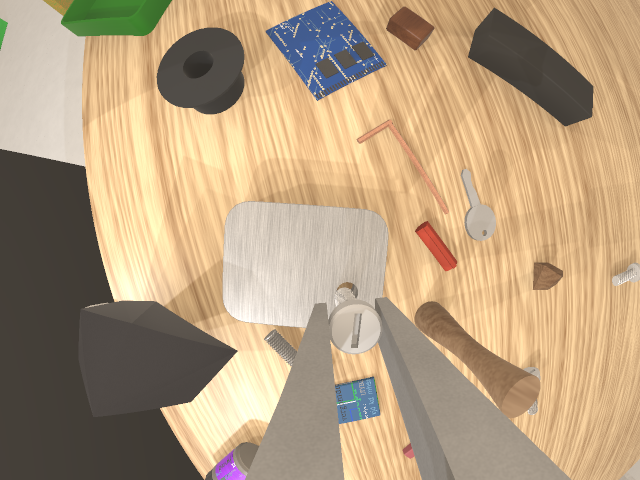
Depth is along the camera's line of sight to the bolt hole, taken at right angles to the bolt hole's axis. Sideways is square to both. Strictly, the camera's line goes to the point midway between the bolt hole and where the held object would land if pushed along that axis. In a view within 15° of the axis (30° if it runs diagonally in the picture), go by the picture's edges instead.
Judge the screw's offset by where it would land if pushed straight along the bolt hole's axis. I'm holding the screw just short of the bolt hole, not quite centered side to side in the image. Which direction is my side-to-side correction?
Rightward.

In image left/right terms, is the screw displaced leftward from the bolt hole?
Yes

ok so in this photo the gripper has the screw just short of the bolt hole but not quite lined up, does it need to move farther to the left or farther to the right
farther to the right
